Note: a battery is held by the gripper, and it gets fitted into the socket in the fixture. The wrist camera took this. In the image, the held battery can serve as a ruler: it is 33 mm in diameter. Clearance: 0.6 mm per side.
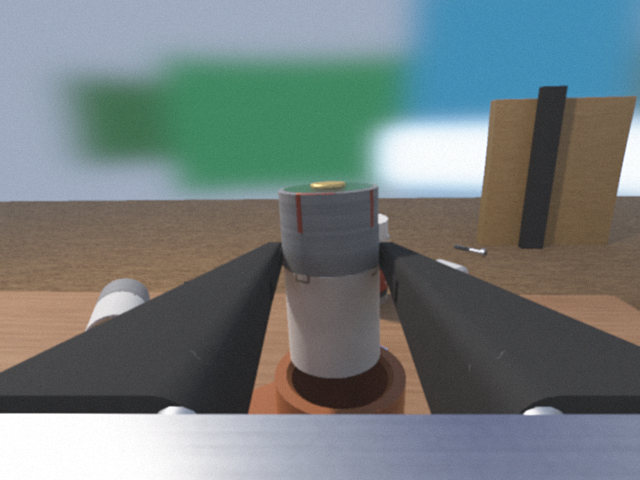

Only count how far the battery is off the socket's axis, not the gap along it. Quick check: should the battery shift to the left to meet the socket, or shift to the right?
It should shift to the right.
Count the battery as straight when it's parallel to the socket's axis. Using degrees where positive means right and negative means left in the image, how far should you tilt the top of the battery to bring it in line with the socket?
2°
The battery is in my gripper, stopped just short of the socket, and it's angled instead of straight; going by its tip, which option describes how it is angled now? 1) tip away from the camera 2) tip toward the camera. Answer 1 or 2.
2
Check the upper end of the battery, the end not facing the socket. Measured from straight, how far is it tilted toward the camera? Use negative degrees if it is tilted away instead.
-2°
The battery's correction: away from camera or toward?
Toward the camera.
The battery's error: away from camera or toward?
Away from the camera.
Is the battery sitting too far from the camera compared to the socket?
Yes
